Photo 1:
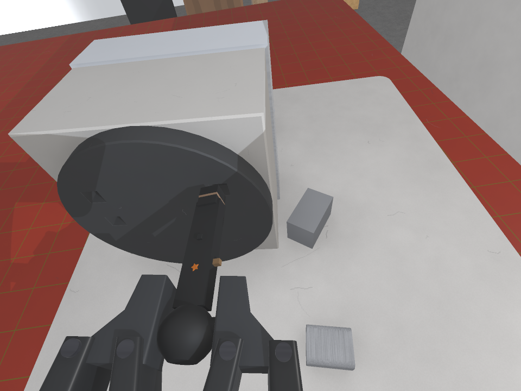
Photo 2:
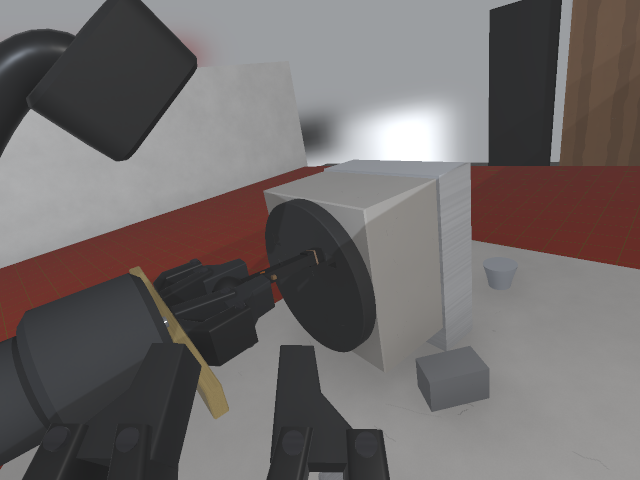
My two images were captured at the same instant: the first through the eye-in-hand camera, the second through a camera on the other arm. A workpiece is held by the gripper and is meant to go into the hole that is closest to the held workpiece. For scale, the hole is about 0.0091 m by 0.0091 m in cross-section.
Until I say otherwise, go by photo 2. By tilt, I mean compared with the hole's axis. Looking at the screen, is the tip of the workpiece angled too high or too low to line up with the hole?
Too low
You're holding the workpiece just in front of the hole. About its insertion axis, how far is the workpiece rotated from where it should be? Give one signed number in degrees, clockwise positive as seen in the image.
-11°
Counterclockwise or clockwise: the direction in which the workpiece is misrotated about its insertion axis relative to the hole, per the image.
counterclockwise
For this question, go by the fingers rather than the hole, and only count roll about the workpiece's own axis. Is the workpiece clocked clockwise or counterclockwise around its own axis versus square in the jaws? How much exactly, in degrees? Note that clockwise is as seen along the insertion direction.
18° counterclockwise
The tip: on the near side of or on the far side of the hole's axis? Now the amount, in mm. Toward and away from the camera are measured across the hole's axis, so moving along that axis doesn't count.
4 mm to the near side
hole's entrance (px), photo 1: (219, 190)
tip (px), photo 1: (213, 191)
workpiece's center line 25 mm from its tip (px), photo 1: (205, 237)
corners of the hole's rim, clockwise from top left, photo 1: (208, 184), (226, 183), (230, 195), (213, 196)
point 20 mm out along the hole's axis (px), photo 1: (214, 223)
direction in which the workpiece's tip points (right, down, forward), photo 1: [0.02, -0.75, 0.66]
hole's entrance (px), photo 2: (331, 260)
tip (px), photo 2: (319, 254)
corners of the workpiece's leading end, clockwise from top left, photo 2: (313, 247), (321, 247), (324, 260), (317, 259)
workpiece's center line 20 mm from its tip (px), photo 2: (292, 265)
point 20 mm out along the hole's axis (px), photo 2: (306, 273)
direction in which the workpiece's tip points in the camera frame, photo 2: [0.78, -0.32, 0.53]
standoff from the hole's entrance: 8 mm
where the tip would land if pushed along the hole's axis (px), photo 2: (328, 249)
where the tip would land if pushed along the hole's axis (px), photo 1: (215, 179)
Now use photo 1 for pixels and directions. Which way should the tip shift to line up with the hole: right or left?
right
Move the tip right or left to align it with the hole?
right
